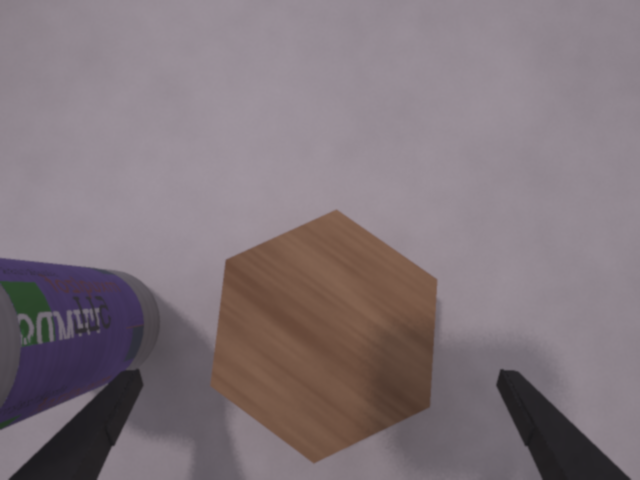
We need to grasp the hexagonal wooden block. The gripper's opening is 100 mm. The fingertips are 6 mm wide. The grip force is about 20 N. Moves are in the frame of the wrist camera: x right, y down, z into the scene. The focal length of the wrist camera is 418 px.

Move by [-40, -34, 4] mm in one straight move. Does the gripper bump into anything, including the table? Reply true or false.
true
